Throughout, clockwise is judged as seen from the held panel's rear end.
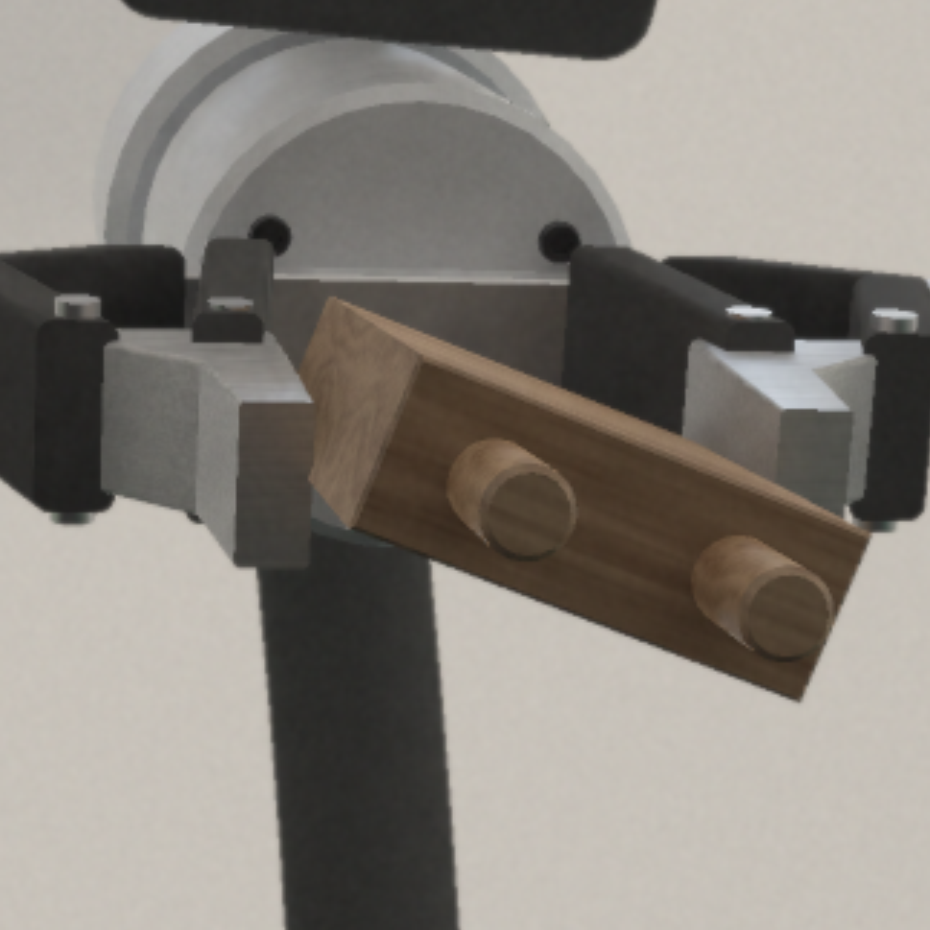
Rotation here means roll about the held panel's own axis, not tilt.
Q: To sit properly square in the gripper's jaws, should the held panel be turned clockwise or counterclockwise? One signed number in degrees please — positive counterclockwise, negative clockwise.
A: -21

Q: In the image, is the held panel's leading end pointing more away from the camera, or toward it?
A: Toward

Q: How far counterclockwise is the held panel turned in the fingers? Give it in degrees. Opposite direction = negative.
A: 21
